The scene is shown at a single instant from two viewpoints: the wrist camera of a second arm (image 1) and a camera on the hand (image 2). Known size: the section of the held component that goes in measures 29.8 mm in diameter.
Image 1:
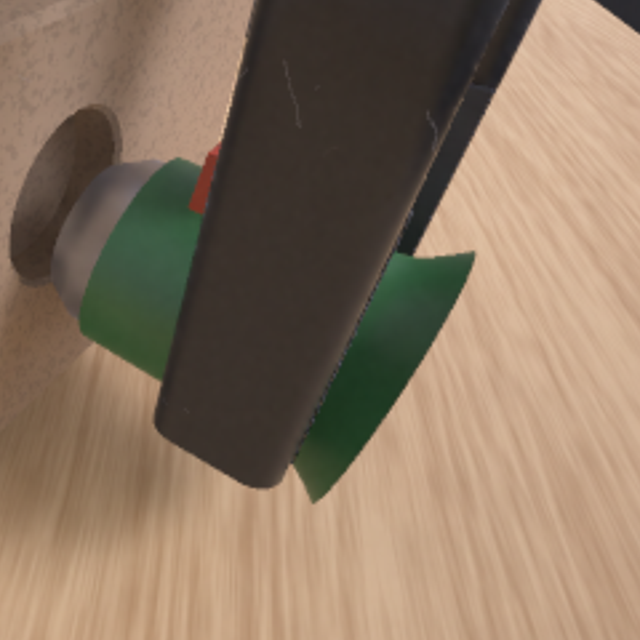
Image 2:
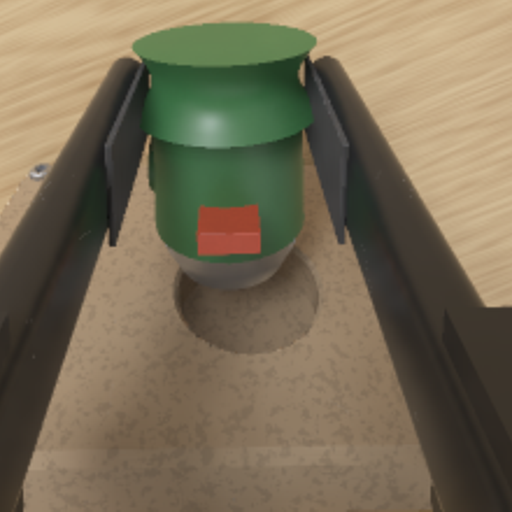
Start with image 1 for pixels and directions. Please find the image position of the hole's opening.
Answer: [69, 199]

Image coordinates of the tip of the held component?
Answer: [89, 227]

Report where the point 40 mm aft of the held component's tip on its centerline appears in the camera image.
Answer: [324, 347]

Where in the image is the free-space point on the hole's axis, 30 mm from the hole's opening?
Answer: [246, 272]

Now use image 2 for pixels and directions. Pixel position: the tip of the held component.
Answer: [231, 252]

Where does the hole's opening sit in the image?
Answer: [248, 284]

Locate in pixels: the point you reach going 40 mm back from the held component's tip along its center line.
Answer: [225, 79]

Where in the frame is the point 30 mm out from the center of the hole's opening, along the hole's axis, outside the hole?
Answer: [248, 155]

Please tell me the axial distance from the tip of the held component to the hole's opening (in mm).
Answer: 2 mm

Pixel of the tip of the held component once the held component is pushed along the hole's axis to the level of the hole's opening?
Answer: [231, 261]

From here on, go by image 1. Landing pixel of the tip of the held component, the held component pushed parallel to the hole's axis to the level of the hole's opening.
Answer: [78, 222]

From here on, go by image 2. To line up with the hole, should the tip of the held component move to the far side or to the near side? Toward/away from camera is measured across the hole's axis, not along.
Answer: near side

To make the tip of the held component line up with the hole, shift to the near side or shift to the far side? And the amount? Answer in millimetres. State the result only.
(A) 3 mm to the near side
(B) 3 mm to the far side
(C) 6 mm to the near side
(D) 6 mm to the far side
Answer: C

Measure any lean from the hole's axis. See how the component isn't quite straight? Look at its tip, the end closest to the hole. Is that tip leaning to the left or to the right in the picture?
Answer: Right

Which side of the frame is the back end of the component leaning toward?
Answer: Left

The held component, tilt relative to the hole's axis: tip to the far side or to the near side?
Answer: near side

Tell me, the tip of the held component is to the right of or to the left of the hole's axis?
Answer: left

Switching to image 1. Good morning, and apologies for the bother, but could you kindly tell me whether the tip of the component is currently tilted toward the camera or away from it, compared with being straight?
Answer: Toward
